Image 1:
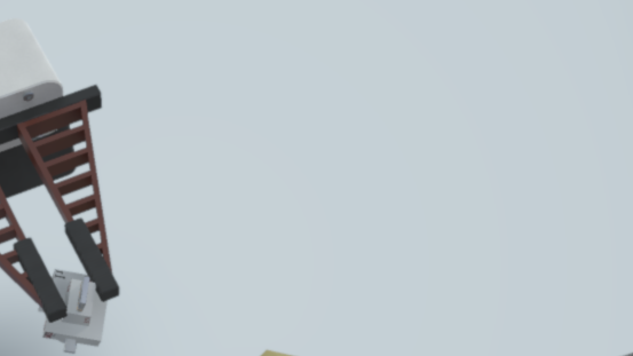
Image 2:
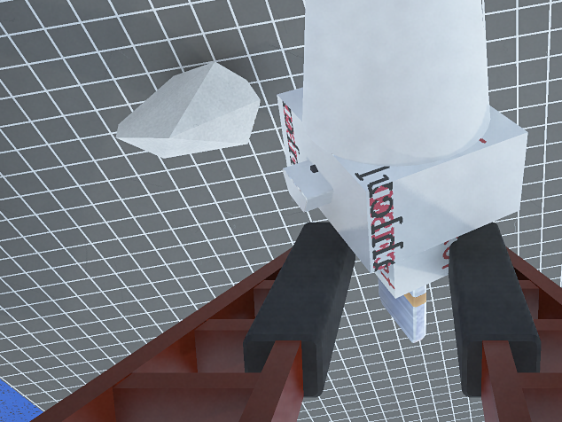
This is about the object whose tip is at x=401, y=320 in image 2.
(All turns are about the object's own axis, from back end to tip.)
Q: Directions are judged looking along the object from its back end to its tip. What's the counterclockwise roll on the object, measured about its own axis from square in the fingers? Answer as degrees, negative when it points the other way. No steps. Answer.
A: 31.7
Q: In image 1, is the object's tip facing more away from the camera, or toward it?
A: toward
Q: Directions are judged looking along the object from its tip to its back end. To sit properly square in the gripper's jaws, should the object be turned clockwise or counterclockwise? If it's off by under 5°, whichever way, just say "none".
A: counterclockwise
